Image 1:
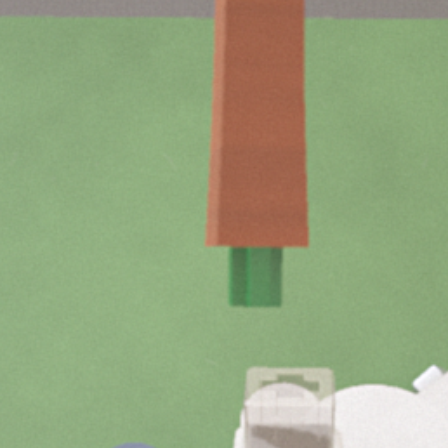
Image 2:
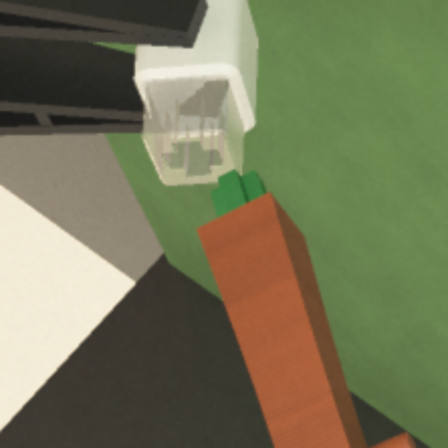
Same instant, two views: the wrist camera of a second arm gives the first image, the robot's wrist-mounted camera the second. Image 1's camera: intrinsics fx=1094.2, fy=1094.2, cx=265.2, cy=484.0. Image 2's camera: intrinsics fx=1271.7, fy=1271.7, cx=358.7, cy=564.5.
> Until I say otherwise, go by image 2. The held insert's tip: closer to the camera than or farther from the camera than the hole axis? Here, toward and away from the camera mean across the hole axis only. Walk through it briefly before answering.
Image 2: tip at (236, 185), hole at (193, 160)
Image 1: tip at (254, 306), hole at (290, 384)
Let g be the gap along the axis, d the offset away from image 2's camera, and s the offset to the right in image 2
s ≈ 5.7 mm
In image 2 it looks 2.5 mm out along the axis: 0.82 g + 0.58 d - 0.01 s = 2.5
In image 1 it looks -4.7 mm across the axis (right is positive): 0.97 d + 0.26 s = -4.7
Solving: g = 7.6 mm, d = -6.4 mm
Answer: Closer
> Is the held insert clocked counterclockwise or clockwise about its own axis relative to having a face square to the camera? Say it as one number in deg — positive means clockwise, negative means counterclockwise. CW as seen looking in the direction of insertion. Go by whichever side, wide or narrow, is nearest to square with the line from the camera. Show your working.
Across its tip, its midline runs from (213, 196) to (258, 173)
Square to the camera, that would run from (212, 193) to (260, 177)
So it's rolled about 13° counterclockwise
Answer: -13
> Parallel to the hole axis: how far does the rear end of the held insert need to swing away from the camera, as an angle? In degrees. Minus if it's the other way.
4
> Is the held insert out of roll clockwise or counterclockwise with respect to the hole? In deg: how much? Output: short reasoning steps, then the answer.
Across its tip, its midline runs from (213, 196) to (258, 173)
Matched to the hole, that would run from (212, 193) to (260, 176)
So it's rolled about 12° counterclockwise
Answer: Counterclockwise, 12°
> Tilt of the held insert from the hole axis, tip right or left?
Left
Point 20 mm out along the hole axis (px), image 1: (292, 227)
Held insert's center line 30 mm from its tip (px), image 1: (258, 57)
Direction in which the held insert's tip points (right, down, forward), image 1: [-0.01, 0.98, 0.21]
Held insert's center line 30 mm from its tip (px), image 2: (301, 385)
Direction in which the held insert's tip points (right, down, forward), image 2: [-0.29, -0.90, 0.33]
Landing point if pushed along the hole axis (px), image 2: (238, 134)
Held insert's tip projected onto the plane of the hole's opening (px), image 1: (255, 361)
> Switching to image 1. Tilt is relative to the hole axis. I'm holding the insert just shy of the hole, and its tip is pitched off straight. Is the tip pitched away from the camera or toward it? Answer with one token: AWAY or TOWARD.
TOWARD
